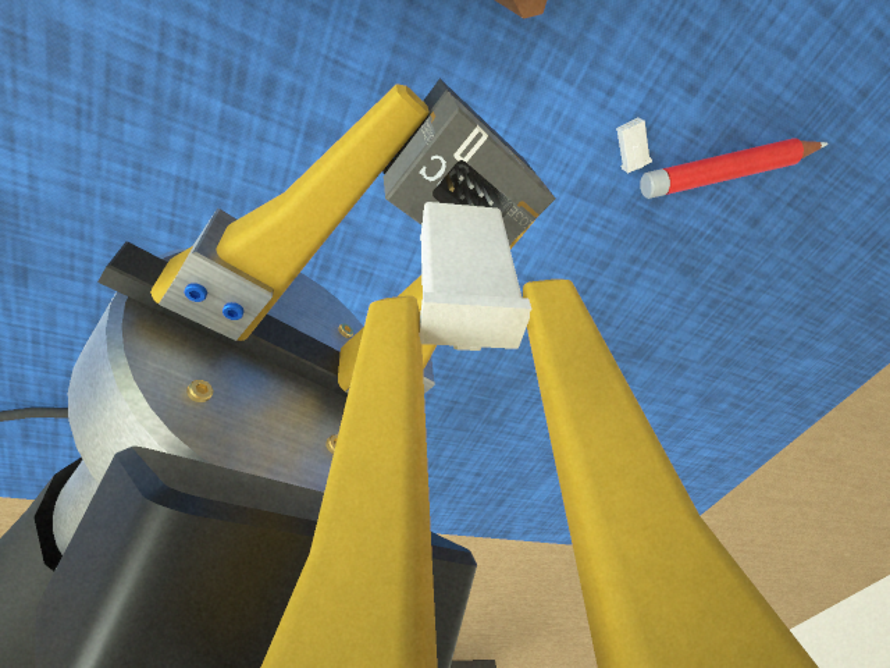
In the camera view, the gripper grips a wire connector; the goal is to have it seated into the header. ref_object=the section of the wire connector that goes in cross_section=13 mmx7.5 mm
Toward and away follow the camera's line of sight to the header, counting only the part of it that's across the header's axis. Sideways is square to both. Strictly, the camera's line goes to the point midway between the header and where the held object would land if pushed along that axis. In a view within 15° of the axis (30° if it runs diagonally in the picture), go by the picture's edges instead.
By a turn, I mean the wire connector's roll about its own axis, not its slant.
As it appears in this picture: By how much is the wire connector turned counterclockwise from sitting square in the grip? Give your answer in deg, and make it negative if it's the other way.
-13.7

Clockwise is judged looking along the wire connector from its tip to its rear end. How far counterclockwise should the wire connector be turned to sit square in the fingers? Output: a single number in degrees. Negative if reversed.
-13.7

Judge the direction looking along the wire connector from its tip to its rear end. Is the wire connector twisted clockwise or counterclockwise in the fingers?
counterclockwise

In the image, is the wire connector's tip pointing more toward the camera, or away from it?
away
